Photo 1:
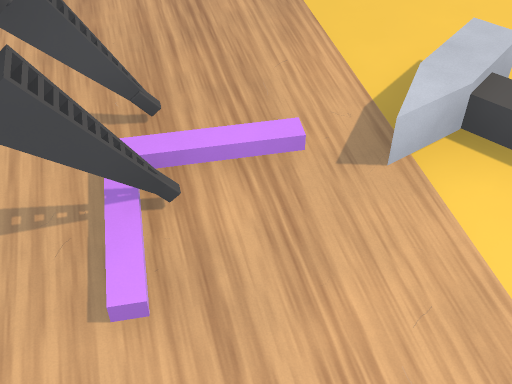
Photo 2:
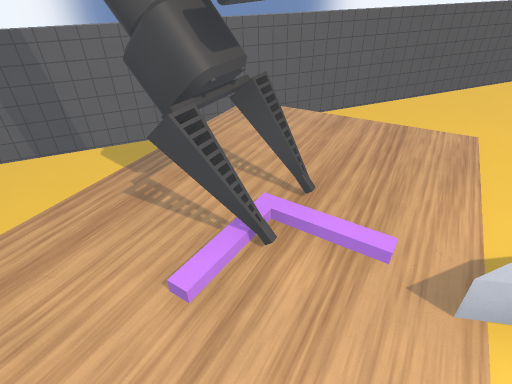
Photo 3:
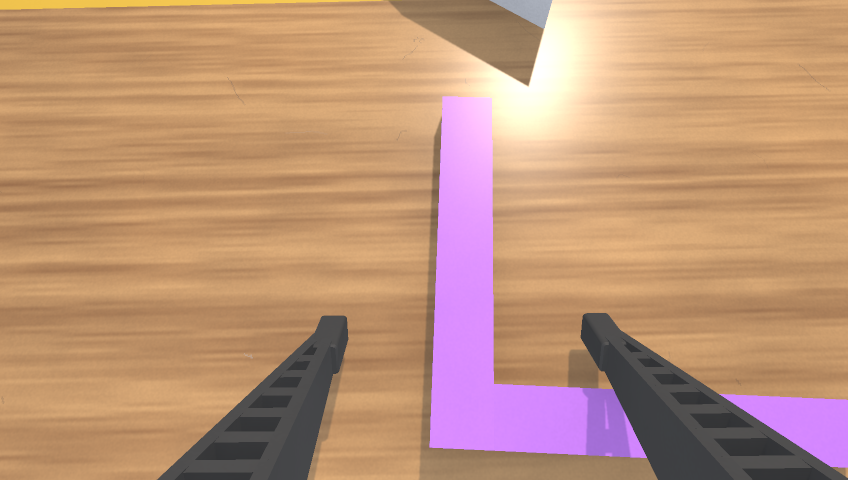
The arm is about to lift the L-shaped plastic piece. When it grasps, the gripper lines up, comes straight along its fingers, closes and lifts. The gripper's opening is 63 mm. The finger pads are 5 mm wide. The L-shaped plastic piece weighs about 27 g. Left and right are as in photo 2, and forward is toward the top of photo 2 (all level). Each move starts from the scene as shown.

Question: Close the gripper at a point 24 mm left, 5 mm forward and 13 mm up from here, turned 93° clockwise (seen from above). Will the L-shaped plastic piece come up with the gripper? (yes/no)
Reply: no

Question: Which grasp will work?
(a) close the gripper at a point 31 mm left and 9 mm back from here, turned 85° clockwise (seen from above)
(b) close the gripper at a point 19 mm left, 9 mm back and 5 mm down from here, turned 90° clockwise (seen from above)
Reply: (a)

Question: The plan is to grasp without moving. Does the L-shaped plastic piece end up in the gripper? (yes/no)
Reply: yes
